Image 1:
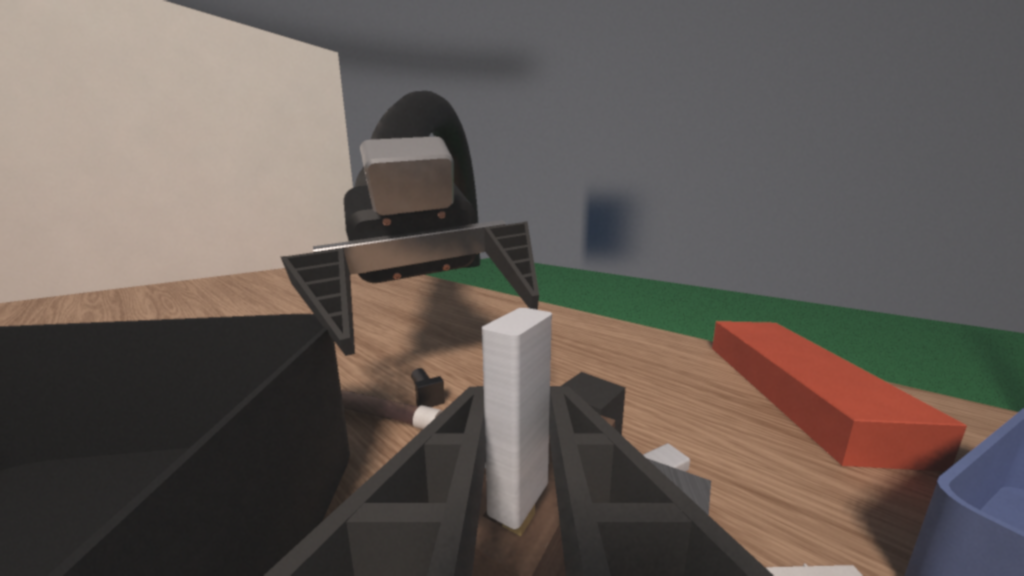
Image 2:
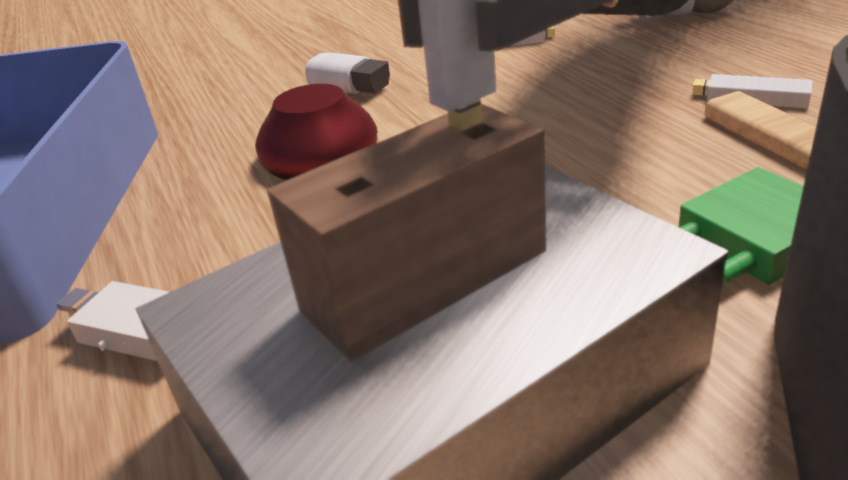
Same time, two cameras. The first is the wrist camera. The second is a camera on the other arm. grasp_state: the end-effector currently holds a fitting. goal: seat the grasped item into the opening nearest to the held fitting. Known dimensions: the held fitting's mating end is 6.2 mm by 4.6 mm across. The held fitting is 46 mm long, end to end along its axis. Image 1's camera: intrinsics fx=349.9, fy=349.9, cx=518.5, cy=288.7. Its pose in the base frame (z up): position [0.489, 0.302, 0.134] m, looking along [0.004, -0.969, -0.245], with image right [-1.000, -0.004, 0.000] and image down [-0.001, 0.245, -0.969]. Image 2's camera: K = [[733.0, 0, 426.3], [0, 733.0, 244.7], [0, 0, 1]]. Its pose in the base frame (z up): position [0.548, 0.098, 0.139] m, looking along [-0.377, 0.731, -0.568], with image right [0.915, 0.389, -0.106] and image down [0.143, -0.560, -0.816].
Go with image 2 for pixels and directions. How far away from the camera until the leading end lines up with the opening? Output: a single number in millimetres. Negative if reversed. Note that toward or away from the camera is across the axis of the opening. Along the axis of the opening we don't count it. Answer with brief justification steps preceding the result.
Image 2: leading end at (465, 123), opening at (478, 131)
Image 1: leading end at (519, 520), opening at (500, 509)
Let g be the gap along the axis, d the offset away from image 2's camera, and s the offset to the right in image 2
s ≈ -2.8 mm
In image 2 it looks 2.0 mm out along the axis: 0.9 g + 0.44 d = 2.0
In image 1 it looks -2.2 mm out along the axis: 0.69 g - 0.69 d - 0.23 s = -2.2
Solving: g = 0.1 mm, d = 4.3 mm
Final answer: -4.3
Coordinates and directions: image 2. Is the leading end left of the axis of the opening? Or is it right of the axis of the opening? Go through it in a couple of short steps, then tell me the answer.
Leading end at (465, 123), opening at (478, 131)
Gap along the axis ≈ 0.2 mm
Pushed straight in, it lands at (465, 124)
Its miss has a component of 12.5 px left
Scale that way ≈ 4.43 px/mm
Offset = 12.5 / 4.43 = 2.8 mm
Final answer: left
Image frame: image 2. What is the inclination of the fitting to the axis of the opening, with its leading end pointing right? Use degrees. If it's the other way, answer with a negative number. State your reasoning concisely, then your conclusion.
Leading end at (465, 123)
20 mm back along its center line: (458, 38)
If it were straight, that would be at (458, 38)
The difference has a component of 0.0 px left
At about 4.7 px/mm, that's 0.0 / 4.7 = 0.0 mm
Its upper end leans asin(0.0 / 20) = 0° that way
Final answer: 0
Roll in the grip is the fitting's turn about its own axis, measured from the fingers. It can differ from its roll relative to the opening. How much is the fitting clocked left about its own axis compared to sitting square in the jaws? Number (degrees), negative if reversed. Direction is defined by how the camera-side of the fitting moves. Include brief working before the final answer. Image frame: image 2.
Across its leading end, its midline runs from (455, 128) to (476, 118)
Square in the fingers, that would run from (460, 129) to (470, 117)
So it's rolled about 30° left
Final answer: 30
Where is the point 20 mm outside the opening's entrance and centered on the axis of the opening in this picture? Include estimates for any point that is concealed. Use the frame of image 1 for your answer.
(499, 433)
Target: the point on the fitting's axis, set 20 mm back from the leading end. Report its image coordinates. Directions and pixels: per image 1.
(519, 442)
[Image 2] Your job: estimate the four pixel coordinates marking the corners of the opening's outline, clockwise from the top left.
(459, 133), (482, 122), (497, 129), (474, 140)
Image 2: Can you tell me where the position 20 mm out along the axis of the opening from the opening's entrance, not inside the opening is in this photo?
(472, 44)
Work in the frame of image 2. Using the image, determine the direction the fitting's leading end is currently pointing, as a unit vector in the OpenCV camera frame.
[0.11, 0.82, 0.57]
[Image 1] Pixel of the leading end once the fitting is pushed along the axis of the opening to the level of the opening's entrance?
(519, 521)
